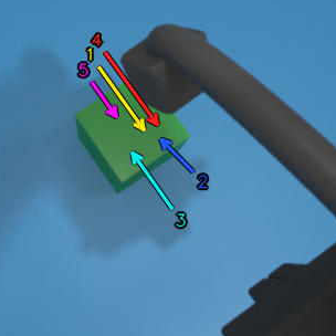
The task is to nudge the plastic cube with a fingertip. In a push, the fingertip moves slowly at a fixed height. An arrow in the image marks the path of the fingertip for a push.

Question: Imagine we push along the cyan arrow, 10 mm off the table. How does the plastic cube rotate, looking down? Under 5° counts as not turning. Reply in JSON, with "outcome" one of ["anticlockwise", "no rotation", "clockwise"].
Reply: {"outcome": "no rotation"}
